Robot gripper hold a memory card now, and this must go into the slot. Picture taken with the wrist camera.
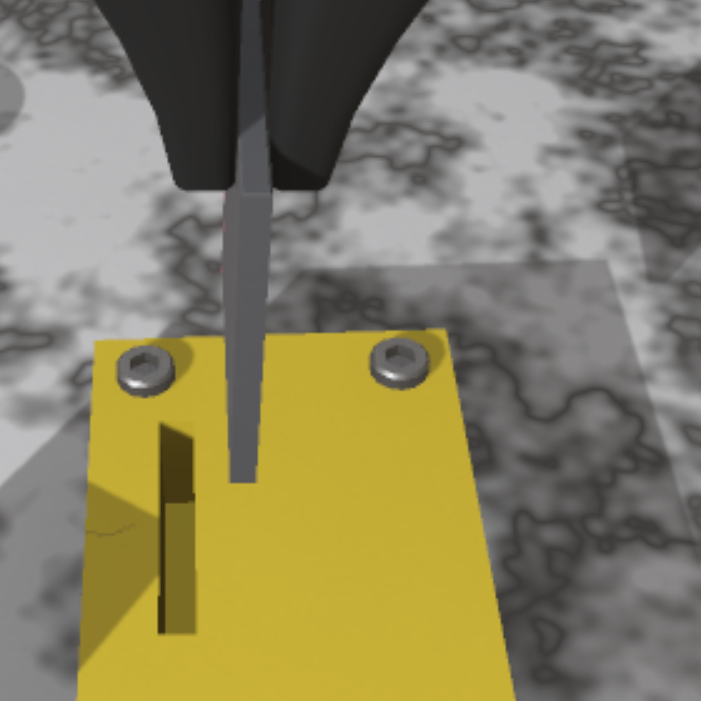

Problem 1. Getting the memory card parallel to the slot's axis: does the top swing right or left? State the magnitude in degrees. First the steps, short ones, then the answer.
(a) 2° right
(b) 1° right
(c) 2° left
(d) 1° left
Bottom at [237, 367]
30 mm back along its center line: [249, 95]
If it were straight, that would be at [232, 74]
The difference has a component of 15.2 px right
At about 14.12 px/mm, that's 15.2 / 14.12 = 1.1 mm
Its top leans asin(1.1 / 30) = 2° that way, so its bottom points left
Final answer: c
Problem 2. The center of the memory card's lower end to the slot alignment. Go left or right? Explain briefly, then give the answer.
Bottom at [237, 367], slot at [176, 520]
Gap along the axis ≈ 21.1 mm
Pushed straight in, it lands at [240, 525]
Its miss has a component of 63.8 px right
Scale that way ≈ 10.67 px/mm
Offset = 63.8 / 10.67 = 6.0 mm
Final answer: Left
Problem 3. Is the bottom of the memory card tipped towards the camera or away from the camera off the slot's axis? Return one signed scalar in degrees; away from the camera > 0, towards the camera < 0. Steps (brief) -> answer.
If it were straight, the memory card would be seen about 44° from end-on
It's seen about 40° from end-on
Its top leans 44 - 40 = 4° towards the camera, so its bottom points away from the camera
Final answer: 4
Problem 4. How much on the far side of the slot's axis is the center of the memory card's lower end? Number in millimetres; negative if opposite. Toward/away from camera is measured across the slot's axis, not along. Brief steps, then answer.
Bottom at [237, 367], slot at [176, 520]
Gap along the axis ≈ 21.1 mm
Pushed straight in, it lands at [240, 525]
Its miss has a component of 7.2 px towards the camera
Scale that way ≈ 8.45 px/mm
Offset = 7.2 / 8.45 = 0.9 mm
Final answer: -0.9
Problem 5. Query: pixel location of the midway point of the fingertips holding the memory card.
[246, 115]
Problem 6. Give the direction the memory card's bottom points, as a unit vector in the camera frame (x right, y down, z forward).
[0.01, 0.68, 0.73]
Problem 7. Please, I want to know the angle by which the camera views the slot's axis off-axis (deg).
39
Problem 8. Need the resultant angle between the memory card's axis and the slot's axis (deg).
5
